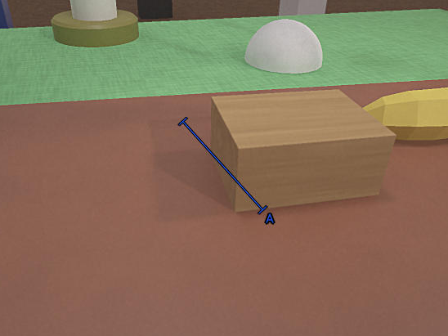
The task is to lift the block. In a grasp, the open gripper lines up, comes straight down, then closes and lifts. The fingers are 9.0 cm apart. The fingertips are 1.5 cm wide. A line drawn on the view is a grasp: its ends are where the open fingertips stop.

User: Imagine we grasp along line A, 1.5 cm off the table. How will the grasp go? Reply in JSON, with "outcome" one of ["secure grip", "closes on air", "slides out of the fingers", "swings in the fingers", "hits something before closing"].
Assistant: {"outcome": "slides out of the fingers"}
